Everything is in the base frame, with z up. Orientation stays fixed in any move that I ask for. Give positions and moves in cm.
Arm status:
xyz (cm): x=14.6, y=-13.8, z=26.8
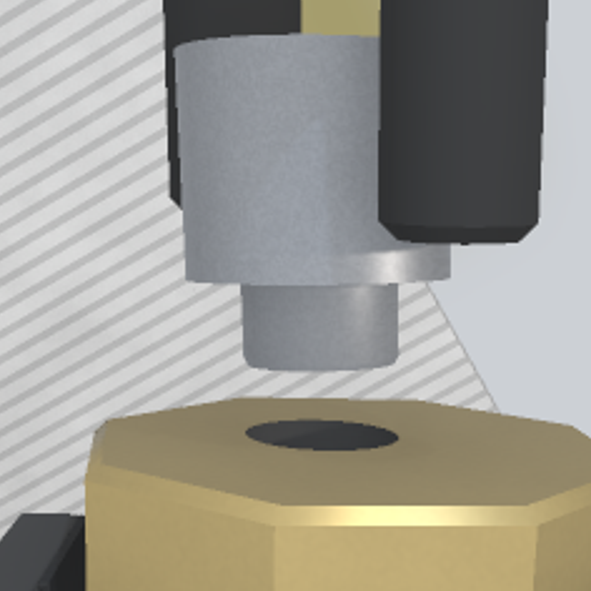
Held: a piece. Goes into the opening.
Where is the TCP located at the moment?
x=14.6, y=-13.8, z=26.8
